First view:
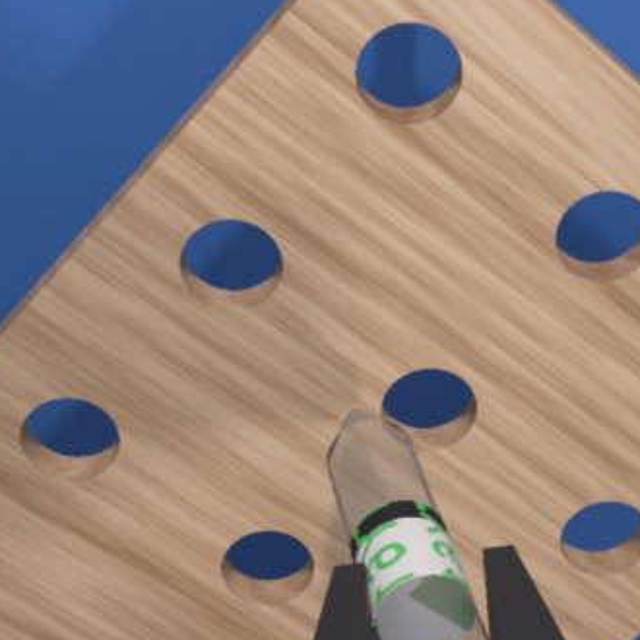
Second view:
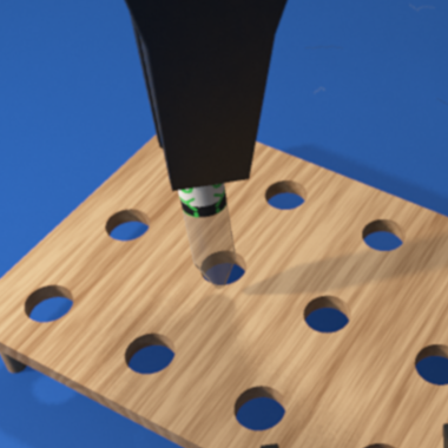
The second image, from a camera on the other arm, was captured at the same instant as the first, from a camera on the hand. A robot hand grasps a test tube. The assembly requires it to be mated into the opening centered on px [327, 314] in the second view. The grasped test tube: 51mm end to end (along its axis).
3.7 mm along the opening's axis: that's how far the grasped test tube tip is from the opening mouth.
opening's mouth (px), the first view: (267, 568)
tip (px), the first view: (356, 416)
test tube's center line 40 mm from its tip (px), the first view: (429, 631)
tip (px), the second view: (219, 285)
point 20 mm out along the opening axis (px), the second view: (326, 260)
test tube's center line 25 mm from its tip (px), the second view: (204, 204)
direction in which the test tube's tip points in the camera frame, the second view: [0.02, 0.74, 0.67]
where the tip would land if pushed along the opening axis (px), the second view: (221, 295)
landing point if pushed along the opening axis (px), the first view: (355, 400)

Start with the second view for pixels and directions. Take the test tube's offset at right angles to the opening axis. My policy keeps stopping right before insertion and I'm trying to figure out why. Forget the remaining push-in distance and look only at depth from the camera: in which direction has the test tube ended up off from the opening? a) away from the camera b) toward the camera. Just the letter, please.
a

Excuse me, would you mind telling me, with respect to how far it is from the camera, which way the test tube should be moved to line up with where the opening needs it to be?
Nearer the camera

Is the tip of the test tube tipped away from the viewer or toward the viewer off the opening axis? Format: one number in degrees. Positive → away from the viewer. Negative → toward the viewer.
-8

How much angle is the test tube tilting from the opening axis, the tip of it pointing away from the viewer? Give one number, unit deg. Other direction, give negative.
-8

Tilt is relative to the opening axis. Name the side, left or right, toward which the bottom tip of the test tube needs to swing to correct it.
left

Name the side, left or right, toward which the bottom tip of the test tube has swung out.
right
